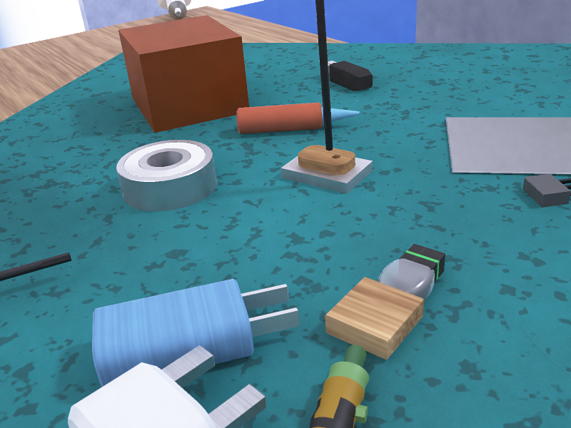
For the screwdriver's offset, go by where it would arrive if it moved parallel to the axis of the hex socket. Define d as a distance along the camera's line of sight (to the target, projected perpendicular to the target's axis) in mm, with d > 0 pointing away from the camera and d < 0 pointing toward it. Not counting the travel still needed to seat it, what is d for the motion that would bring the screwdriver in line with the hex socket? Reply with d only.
7

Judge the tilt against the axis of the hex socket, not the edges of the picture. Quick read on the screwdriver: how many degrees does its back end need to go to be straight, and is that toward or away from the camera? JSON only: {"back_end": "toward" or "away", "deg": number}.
{"back_end": "away", "deg": 3}

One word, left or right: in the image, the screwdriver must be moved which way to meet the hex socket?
right
